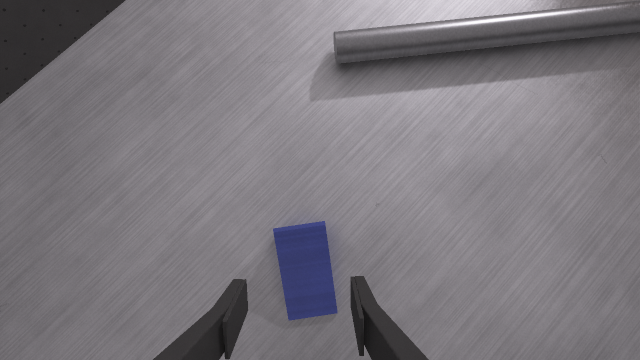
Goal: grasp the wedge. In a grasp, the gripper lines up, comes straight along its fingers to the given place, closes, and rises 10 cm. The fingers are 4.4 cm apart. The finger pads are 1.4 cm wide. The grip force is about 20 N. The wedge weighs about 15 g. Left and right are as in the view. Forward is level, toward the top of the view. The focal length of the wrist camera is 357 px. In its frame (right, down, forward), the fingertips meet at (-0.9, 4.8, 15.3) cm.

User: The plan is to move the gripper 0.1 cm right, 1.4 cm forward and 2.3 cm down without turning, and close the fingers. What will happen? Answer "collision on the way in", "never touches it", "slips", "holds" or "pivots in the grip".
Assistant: never touches it
